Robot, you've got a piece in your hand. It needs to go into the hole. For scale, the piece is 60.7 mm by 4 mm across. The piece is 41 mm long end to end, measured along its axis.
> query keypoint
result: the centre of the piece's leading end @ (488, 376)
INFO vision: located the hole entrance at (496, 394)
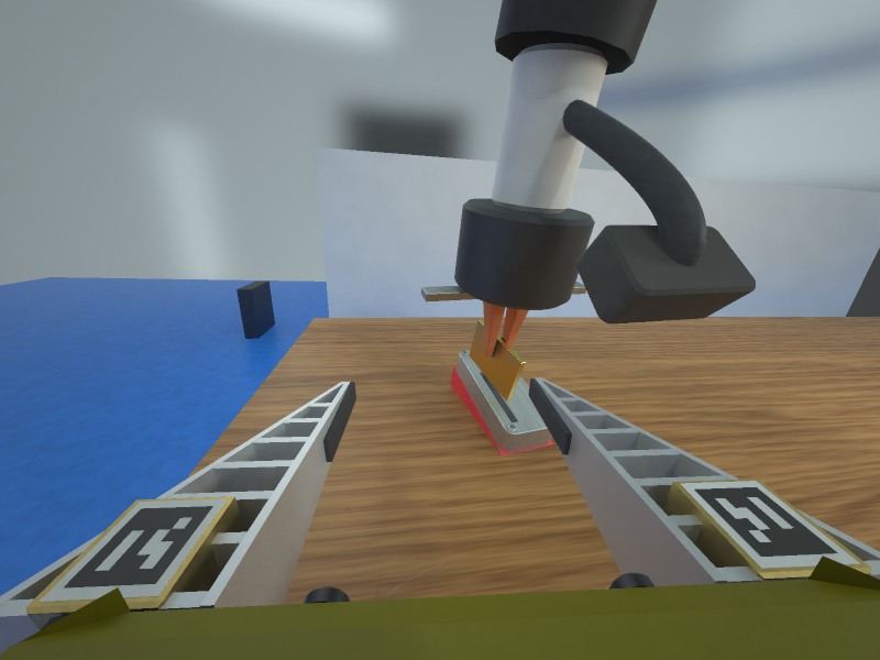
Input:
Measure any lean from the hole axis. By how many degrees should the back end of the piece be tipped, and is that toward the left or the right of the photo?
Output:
3°, toward the left.
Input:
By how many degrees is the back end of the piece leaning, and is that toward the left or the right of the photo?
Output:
3°, toward the right.
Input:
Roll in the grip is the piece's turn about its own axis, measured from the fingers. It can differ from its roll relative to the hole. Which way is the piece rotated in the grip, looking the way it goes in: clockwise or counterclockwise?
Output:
counterclockwise
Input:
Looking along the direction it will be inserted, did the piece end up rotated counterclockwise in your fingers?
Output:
Yes
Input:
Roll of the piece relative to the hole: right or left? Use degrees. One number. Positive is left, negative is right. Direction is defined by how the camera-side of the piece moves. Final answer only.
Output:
-9
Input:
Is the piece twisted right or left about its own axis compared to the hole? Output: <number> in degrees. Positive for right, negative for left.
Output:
9
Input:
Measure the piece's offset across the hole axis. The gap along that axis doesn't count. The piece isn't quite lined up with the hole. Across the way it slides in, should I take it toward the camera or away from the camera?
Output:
toward
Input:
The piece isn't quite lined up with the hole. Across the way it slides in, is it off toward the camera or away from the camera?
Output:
away
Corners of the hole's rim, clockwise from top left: (479, 372), (484, 371), (518, 421), (511, 422)
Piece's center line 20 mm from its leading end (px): (493, 359)
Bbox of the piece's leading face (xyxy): [468, 355, 510, 402]
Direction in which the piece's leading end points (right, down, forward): [-0.15, 0.83, 0.54]
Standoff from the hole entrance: 10.0 mm
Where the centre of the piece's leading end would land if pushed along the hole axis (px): (485, 385)
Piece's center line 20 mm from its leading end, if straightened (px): (492, 358)
